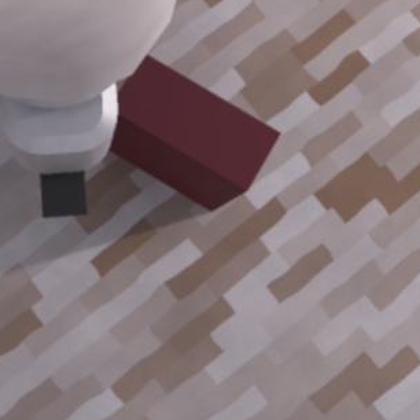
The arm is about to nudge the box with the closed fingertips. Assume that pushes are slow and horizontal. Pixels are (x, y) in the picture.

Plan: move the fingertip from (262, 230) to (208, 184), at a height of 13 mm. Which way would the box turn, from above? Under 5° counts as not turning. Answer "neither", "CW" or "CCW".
neither
